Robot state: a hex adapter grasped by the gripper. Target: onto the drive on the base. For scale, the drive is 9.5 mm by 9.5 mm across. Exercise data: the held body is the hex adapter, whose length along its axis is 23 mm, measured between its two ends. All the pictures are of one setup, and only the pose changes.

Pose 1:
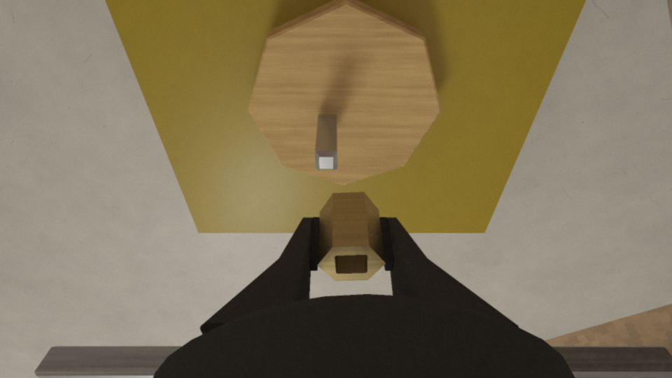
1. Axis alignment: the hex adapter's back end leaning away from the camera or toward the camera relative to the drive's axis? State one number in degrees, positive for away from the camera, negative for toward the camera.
+3

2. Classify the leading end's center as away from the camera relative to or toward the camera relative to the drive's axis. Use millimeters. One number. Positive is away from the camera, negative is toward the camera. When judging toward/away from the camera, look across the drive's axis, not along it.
+0.3

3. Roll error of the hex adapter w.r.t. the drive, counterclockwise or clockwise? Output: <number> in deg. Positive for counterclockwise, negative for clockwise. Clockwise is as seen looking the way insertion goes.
+3

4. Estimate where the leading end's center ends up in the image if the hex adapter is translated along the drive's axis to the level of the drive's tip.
(347, 163)

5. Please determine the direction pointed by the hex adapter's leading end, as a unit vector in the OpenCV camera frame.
[0.00, -0.69, 0.73]

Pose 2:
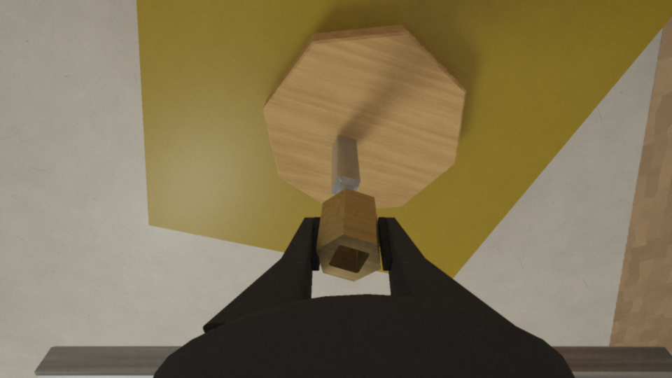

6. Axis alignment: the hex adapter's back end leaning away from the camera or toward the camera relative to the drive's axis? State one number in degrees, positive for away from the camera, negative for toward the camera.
-1

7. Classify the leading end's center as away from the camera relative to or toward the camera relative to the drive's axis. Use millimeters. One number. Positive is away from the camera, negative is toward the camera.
+0.4

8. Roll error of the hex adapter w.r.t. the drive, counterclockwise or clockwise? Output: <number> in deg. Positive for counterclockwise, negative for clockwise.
-3

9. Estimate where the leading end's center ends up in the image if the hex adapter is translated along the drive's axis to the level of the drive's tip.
(349, 190)

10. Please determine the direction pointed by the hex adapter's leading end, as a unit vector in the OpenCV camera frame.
[0.06, -0.59, 0.80]

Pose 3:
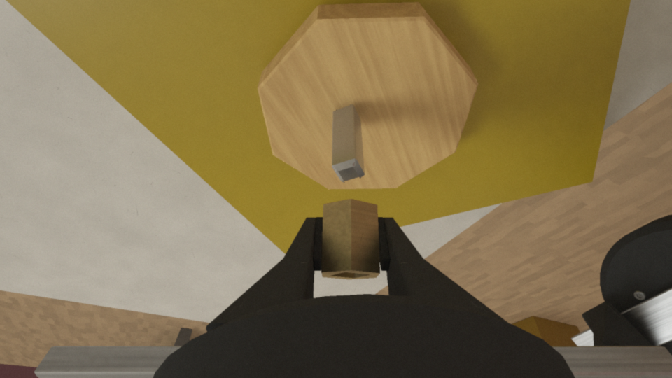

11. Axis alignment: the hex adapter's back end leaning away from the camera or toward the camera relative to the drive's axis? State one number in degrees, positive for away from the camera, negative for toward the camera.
+18

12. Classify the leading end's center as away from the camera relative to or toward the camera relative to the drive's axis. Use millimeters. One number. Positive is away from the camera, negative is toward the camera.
+6.3

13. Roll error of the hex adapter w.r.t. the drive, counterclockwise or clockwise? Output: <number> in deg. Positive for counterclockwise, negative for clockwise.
+36

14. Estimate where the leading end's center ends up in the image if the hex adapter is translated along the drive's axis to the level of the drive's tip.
(349, 185)

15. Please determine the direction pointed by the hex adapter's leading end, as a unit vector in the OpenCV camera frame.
[0.01, -0.92, 0.39]

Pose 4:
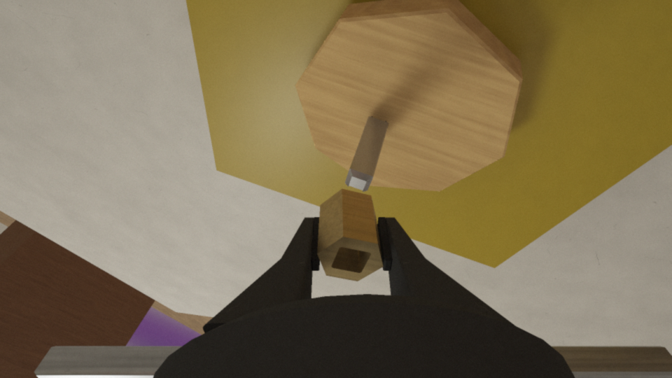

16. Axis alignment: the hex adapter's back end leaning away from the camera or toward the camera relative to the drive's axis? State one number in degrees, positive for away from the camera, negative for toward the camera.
-16

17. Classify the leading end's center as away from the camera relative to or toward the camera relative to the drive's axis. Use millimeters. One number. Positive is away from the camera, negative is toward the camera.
+0.2

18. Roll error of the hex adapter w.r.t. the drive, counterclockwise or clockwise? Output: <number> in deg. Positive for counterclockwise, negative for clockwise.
-4

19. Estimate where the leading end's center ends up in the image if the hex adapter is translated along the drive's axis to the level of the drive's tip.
(357, 183)

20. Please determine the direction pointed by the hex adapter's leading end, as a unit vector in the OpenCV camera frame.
[0.00, -0.61, 0.79]

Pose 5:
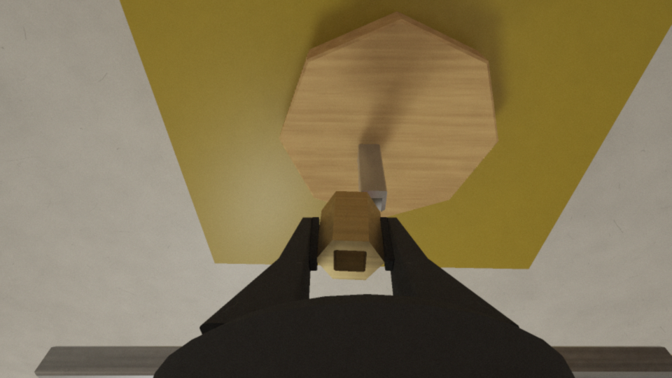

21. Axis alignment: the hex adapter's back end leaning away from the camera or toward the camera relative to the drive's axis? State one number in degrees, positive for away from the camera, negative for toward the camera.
0

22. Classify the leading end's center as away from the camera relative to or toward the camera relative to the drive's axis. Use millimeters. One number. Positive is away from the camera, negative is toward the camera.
0.0

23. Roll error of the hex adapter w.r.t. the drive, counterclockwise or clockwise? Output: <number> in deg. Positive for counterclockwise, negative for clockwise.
0

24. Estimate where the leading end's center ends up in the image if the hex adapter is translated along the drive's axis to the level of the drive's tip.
(350, 205)

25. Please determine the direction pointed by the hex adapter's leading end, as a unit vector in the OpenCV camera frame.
[0.05, -0.62, 0.78]

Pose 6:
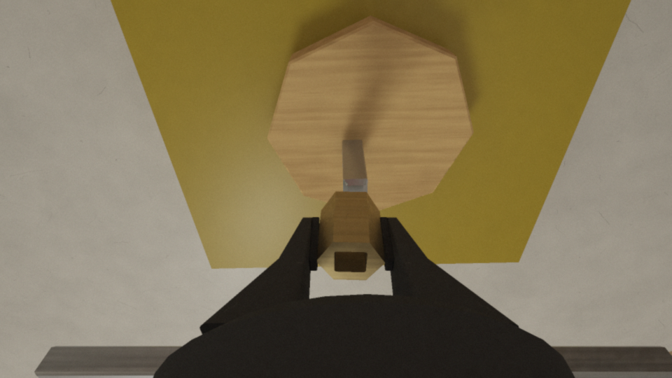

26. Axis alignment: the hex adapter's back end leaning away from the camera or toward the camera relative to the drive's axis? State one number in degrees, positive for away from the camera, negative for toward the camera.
+4

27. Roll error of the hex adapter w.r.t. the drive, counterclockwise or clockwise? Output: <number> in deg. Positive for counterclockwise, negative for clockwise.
-2

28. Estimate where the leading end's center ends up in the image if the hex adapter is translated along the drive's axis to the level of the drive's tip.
(349, 192)

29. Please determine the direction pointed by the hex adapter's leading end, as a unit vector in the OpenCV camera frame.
[0.03, -0.64, 0.77]

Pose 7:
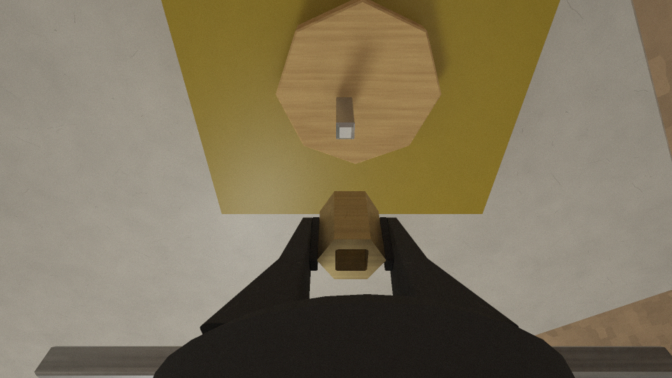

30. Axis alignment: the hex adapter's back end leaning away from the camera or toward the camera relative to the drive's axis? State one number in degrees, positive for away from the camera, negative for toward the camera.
0

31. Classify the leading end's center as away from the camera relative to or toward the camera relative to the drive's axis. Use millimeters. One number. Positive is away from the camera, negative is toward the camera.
0.0

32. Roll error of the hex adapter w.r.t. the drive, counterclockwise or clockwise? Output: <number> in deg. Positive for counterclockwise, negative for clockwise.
0

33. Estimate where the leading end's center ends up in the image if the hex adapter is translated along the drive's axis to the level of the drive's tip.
(345, 132)

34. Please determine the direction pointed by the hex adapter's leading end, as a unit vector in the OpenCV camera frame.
[0.00, -0.61, 0.79]
